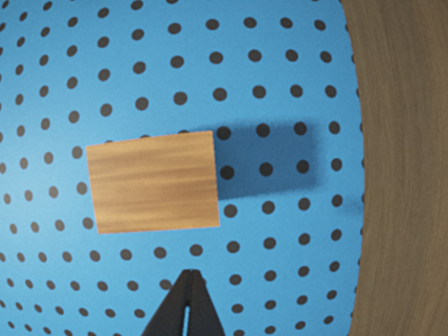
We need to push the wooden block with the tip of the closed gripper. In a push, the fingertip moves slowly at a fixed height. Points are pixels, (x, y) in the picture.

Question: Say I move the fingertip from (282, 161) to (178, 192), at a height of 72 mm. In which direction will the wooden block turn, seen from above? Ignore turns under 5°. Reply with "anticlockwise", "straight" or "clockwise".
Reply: clockwise
